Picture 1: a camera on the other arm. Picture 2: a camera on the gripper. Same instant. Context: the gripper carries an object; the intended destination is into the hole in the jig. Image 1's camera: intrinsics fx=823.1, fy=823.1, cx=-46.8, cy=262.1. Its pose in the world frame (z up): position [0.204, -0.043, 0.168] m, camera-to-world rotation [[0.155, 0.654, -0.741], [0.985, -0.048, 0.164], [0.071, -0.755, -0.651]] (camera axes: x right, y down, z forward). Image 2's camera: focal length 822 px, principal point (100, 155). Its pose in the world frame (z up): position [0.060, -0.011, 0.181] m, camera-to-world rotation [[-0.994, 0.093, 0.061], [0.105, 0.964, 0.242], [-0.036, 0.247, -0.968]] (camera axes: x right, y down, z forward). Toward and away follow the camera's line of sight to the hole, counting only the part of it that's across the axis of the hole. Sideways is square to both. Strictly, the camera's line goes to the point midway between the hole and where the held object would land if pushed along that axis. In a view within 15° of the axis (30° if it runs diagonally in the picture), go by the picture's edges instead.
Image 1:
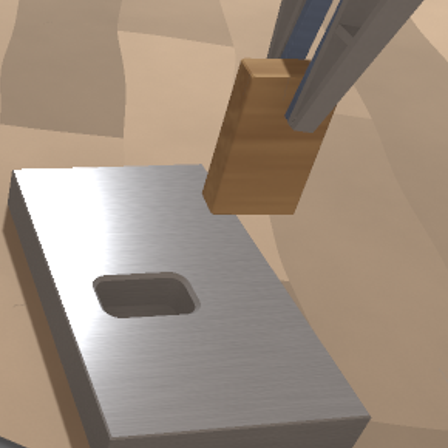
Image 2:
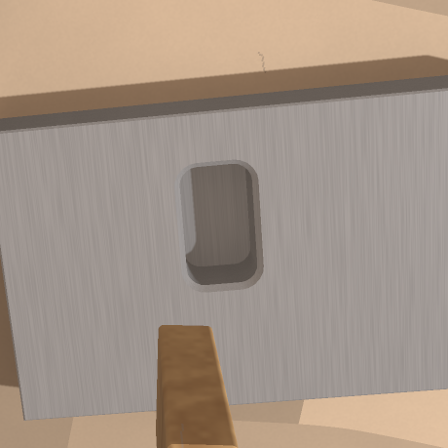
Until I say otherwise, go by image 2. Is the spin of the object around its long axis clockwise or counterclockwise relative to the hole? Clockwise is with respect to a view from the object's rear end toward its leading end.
Clockwise
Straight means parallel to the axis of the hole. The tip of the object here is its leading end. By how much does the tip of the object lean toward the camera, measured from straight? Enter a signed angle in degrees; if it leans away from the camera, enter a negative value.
-2°
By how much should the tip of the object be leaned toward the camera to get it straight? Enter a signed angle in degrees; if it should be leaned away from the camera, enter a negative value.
2°
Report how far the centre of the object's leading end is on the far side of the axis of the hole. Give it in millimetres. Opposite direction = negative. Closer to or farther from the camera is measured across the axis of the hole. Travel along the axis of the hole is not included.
+11.4
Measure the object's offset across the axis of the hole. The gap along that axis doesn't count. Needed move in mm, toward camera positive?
11.4 mm
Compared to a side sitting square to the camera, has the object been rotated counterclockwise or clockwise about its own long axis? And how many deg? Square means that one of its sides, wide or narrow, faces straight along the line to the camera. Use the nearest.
8° clockwise
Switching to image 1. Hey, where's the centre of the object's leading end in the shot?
(247, 204)
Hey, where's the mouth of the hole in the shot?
(146, 294)
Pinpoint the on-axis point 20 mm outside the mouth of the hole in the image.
(162, 239)
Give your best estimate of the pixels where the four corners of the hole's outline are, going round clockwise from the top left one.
(93, 278), (181, 273), (200, 310), (108, 316)
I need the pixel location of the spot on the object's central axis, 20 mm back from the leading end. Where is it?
(271, 133)
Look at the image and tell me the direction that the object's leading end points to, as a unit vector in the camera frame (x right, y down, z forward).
[-0.04, 0.75, 0.66]
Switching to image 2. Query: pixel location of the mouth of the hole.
(219, 227)
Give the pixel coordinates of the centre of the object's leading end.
(183, 380)
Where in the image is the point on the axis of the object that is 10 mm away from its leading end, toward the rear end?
(187, 411)
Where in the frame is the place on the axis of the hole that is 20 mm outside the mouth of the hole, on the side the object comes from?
(230, 262)
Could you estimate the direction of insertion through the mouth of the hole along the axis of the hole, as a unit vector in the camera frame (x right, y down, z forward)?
[0.04, -0.25, 0.97]
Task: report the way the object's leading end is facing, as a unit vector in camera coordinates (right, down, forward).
[0.04, -0.22, 0.98]
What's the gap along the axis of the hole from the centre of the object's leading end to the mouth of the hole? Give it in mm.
39.4 mm
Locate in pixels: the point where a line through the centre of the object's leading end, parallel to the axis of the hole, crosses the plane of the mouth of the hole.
(172, 287)
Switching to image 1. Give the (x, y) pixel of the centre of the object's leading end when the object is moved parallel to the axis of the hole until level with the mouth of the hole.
(203, 319)
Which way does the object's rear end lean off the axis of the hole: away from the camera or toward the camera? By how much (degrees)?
1° toward
